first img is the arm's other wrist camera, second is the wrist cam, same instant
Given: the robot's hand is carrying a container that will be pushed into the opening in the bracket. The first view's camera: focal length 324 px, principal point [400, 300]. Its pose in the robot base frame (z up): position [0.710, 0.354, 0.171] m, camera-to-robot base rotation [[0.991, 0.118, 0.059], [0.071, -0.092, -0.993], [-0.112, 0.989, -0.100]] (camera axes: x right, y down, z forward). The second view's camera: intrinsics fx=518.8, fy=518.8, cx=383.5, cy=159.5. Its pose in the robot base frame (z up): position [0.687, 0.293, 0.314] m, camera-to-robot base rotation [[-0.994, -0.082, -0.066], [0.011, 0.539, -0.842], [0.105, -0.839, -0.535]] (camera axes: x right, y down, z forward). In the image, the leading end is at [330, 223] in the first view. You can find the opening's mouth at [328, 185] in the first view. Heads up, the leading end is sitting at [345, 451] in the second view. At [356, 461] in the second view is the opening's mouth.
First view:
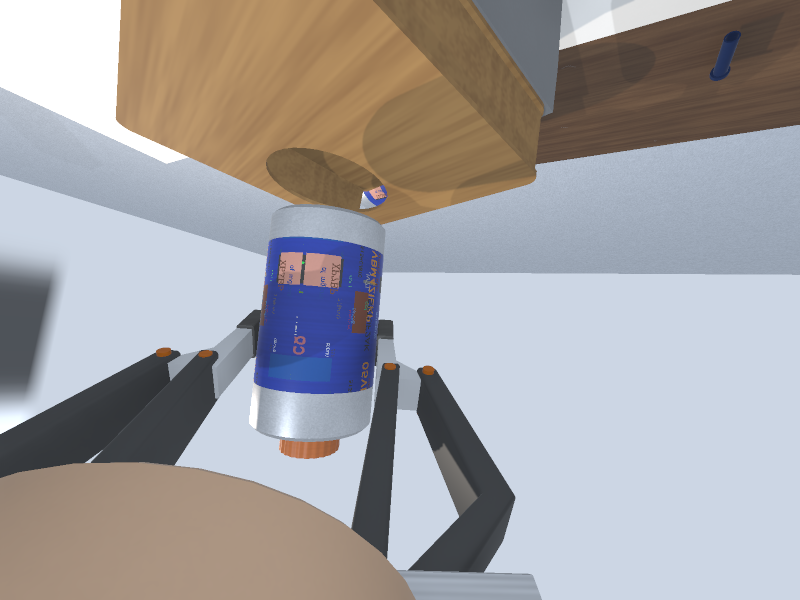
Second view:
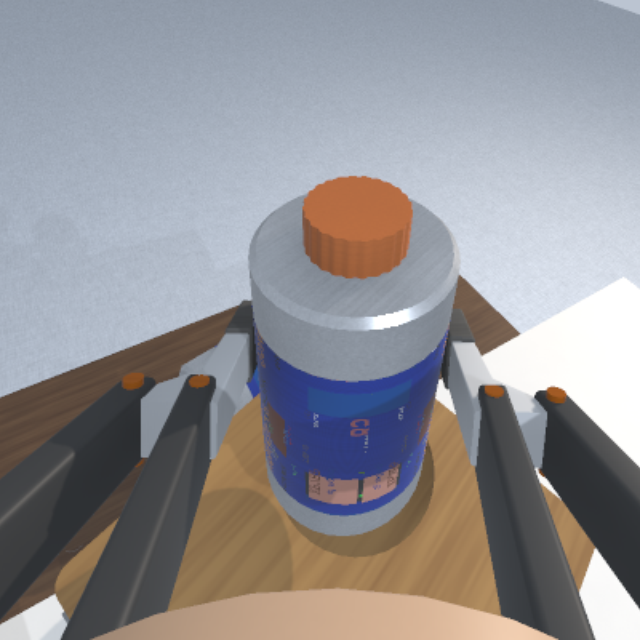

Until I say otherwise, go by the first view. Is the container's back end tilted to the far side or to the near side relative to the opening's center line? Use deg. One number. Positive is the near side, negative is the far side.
-2.9
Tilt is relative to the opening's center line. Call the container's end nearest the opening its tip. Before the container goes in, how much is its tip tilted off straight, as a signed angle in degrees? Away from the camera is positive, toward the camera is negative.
-2.9°
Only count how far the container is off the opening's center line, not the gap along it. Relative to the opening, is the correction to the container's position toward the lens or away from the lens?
Away from the lens
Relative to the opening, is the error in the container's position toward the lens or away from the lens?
Toward the lens
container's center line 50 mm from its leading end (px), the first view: [321, 319]
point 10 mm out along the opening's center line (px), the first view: [325, 202]
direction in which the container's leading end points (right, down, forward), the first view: [0.08, -0.99, 0.07]
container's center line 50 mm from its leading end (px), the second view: [349, 363]
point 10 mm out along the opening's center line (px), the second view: [359, 449]
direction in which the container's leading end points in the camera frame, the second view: [-0.07, 0.85, 0.52]
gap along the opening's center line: 24 mm
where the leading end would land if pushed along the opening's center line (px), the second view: [337, 480]
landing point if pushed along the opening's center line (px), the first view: [339, 180]
